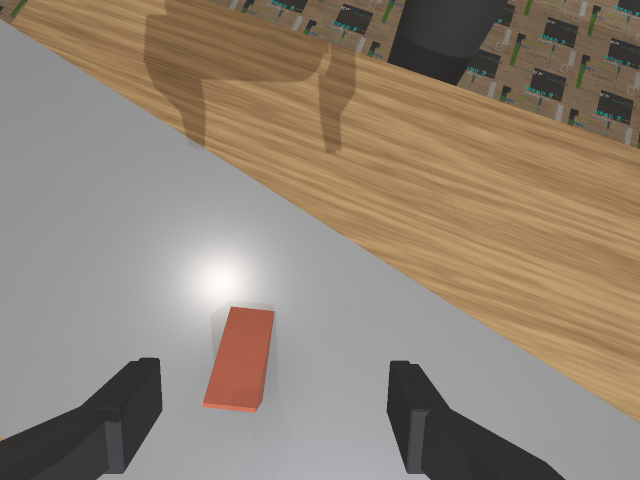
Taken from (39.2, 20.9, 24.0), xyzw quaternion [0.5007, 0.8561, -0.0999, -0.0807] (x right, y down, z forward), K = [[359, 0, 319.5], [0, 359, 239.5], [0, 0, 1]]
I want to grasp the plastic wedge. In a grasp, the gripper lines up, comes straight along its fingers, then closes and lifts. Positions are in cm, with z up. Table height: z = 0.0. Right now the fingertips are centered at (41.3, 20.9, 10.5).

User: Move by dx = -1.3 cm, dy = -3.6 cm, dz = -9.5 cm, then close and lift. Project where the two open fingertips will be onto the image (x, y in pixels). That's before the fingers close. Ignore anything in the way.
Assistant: (184, 314) and (312, 316)

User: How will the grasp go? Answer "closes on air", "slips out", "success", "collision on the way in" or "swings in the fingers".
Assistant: success

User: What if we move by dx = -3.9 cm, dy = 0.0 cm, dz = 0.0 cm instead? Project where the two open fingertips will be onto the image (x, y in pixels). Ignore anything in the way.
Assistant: (223, 286) and (433, 290)

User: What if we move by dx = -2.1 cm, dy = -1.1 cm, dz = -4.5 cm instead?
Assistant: (204, 319) and (366, 321)

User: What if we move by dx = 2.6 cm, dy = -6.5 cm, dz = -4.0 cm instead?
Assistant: (42, 351) and (218, 353)

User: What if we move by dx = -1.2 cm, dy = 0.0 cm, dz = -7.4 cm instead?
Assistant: (226, 346) and (368, 348)
